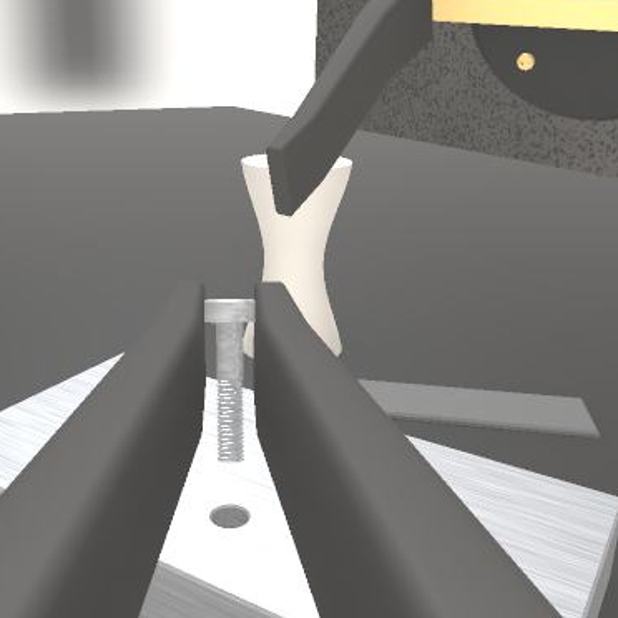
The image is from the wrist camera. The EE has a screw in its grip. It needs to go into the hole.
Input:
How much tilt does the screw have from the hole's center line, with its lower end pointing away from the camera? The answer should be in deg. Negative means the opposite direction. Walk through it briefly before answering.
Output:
If it were straight, the screw would be seen about 59° from end-on
It's seen about 79° from end-on
Its tail end leans 79 - 59 = 20° farther from the camera, so its lower end points closer to the camera
So: -20
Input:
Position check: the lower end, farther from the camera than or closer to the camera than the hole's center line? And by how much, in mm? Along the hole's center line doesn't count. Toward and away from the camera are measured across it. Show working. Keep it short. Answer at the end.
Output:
Lower end at (230, 460), hole at (229, 516)
Gap along the axis ≈ 10.9 mm
Pushed straight in, it lands at (230, 525)
Its miss has a component of 9.2 px closer to the camera
Scale that way ≈ 4.0 px/mm
Offset = 9.2 / 4.0 = 2.3 mm
So: Closer, 2.3 mm
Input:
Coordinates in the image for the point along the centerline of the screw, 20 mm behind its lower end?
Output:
(229, 320)
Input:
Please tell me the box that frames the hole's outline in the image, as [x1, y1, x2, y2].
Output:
[211, 505, 248, 527]
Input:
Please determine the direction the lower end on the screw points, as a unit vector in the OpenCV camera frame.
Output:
[0.01, 1.00, -0.02]
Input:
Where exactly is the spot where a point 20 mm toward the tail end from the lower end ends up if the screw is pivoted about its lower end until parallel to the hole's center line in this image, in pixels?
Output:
(230, 330)
